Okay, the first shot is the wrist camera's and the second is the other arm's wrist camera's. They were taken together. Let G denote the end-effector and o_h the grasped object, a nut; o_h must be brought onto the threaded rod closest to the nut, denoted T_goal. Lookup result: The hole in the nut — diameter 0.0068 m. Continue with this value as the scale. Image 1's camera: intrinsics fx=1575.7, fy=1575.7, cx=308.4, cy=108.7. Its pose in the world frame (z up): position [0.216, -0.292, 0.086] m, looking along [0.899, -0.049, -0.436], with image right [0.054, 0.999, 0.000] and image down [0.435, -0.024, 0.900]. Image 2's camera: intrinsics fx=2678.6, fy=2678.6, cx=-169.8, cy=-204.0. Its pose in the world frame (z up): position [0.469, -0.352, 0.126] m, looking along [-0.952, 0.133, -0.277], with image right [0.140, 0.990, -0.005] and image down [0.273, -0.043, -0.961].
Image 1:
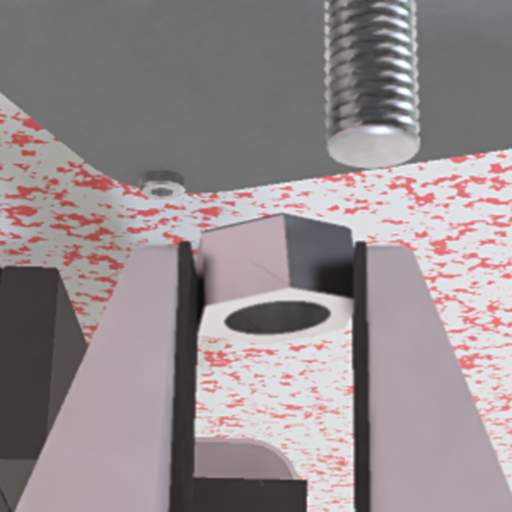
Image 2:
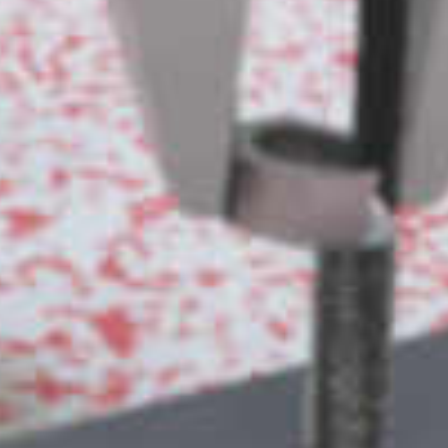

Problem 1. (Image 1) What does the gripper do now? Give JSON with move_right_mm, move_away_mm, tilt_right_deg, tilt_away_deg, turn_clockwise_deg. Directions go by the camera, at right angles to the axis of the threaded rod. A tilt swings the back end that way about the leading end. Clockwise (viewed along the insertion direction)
{"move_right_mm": 6.5, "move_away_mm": -6.1, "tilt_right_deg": -5, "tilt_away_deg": 0, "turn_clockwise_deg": 0}
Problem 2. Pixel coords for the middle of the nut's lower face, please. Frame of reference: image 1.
(271, 243)
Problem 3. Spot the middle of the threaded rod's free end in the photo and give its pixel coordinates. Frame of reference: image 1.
(372, 150)
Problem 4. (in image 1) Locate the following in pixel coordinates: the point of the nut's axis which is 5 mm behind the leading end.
(277, 316)
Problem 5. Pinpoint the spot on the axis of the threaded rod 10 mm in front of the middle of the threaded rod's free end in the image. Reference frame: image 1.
(375, 303)
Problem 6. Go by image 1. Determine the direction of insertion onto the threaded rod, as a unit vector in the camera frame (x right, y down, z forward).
[0.00, -0.90, 0.44]
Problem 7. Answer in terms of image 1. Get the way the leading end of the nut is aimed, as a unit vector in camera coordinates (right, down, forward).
[-0.09, -0.90, 0.43]
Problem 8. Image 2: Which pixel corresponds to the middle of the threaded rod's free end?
(357, 225)
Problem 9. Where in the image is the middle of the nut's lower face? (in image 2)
(290, 216)
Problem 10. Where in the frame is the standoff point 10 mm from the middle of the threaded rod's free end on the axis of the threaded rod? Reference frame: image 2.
(364, 91)
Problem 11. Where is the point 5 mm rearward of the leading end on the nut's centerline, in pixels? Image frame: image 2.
(300, 147)
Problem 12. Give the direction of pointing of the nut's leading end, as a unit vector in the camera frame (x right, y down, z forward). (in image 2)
[-0.08, 0.96, 0.27]
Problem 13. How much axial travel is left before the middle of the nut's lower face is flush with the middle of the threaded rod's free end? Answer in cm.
0.38 cm
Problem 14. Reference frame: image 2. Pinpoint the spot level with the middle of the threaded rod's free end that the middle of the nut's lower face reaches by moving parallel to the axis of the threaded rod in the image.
(288, 268)
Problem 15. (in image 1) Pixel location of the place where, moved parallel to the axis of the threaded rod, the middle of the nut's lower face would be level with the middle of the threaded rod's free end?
(271, 188)
